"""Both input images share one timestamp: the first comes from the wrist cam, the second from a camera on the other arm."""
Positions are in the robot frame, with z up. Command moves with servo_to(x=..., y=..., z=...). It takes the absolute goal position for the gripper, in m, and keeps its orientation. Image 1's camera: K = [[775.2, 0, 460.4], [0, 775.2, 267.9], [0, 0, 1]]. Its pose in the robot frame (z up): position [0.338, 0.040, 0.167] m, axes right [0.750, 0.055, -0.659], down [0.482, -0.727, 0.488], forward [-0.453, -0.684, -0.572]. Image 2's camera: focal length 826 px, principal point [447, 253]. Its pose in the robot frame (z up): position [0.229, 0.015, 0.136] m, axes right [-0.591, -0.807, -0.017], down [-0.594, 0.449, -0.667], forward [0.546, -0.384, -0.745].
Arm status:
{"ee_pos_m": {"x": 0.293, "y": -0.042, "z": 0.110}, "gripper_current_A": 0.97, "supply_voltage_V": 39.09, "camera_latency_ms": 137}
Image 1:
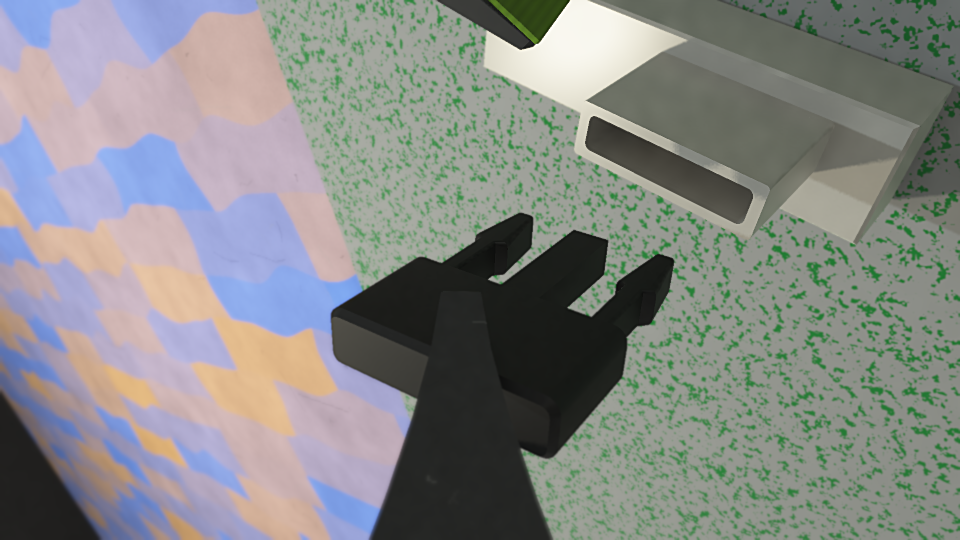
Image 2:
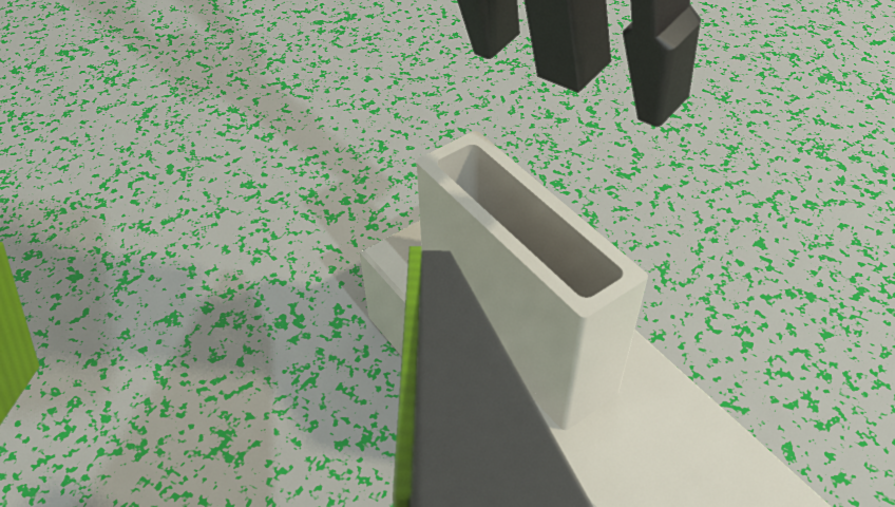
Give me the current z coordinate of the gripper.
0.110 m

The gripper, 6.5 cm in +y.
servo_to(x=0.293, y=0.023, z=0.110)
